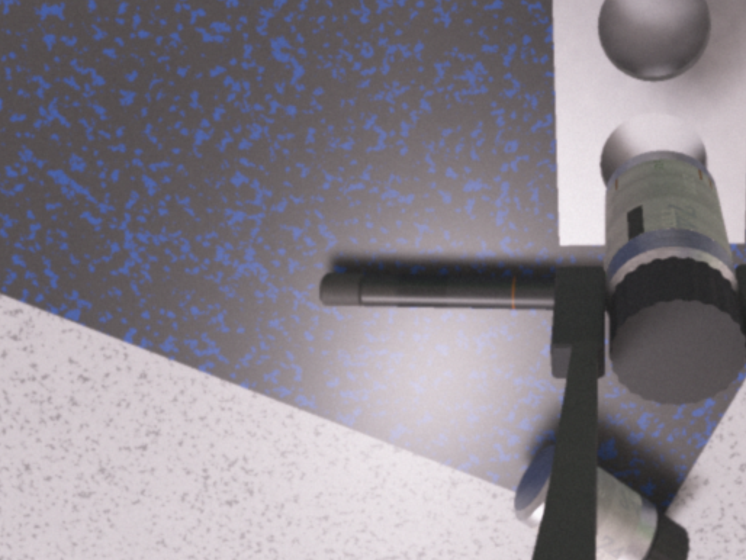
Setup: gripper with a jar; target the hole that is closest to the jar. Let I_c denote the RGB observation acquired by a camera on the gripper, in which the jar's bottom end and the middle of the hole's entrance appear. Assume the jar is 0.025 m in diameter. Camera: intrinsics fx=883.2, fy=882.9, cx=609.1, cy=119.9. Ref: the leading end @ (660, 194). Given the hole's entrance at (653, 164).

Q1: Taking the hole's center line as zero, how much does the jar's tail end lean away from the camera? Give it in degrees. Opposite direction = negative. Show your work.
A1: Leading end at (660, 194)
50 mm back along its center line: (677, 349)
If it were straight, that would be at (676, 306)
The difference has a component of 44.9 px further from the camera
At about 5.16 px/mm, that's 44.9 / 5.16 = 8.7 mm
Its tail end leans asin(8.7 / 50) = 10° that way, so its leading end points nearer to the camera
Answer: 10
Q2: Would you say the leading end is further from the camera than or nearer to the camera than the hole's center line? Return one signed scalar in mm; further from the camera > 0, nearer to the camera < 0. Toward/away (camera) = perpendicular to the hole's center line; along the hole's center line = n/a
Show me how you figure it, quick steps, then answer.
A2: Leading end at (660, 194), hole at (653, 164)
Gap along the axis ≈ 31.6 mm
Pushed straight in, it lands at (653, 147)
Its miss has a component of 16.8 px nearer to the camera
Scale that way ≈ 3.65 px/mm
Offset = 16.8 / 3.65 = 4.6 mm
Answer: -4.6
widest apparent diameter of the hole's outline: 108 px
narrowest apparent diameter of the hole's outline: 101 px
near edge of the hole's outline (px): (646, 113)
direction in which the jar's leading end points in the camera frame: [-0.01, -0.46, 0.89]
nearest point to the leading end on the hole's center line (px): (660, 213)
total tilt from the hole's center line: 10°
